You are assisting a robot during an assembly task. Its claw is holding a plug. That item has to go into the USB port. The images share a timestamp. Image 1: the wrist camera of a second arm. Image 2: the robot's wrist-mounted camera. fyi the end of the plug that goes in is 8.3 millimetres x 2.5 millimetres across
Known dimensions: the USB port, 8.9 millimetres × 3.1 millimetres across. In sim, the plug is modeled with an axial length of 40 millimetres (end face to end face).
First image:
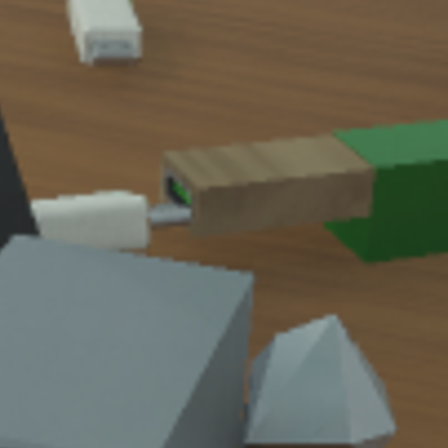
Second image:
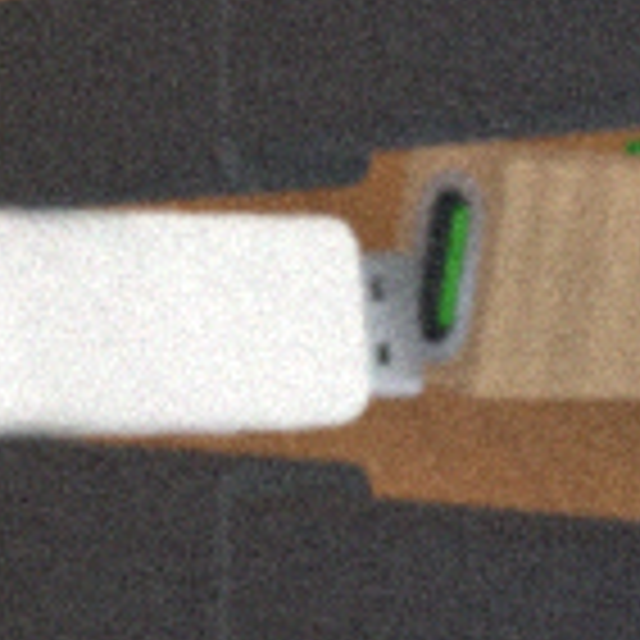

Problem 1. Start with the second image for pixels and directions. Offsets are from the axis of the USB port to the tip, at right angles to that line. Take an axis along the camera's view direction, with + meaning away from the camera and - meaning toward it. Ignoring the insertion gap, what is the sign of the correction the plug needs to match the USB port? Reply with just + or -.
-
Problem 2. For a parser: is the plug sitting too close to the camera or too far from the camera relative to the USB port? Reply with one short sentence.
It is too far from the camera.
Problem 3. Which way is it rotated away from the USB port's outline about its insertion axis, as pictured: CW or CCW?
CCW
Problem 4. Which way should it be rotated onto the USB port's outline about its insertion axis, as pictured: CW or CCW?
CW
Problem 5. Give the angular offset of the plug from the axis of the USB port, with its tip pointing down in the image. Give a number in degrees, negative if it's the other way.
-1
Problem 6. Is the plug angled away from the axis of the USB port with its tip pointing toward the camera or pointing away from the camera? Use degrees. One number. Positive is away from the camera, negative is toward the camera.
0
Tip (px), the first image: (181, 213)
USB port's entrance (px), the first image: (177, 194)
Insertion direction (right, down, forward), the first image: [0.91, -0.10, 0.41]
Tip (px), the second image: (405, 324)
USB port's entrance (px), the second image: (443, 266)
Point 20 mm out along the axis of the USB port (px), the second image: (182, 255)
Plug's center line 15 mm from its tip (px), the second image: (212, 324)
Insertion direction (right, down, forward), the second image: [0.77, 0.02, 0.64]
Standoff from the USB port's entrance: 0.9 mm
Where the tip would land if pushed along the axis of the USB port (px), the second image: (416, 324)
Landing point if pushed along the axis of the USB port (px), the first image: (187, 213)
